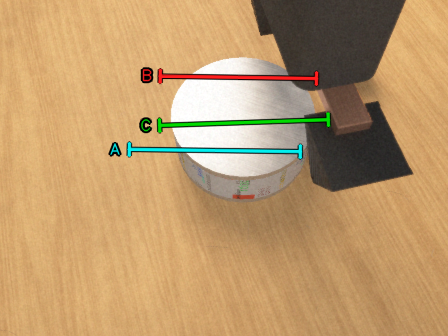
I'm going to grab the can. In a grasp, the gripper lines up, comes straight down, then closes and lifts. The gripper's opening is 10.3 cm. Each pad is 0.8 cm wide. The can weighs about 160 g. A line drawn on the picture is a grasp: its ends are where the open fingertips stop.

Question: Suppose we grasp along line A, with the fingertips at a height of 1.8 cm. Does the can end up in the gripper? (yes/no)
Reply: no
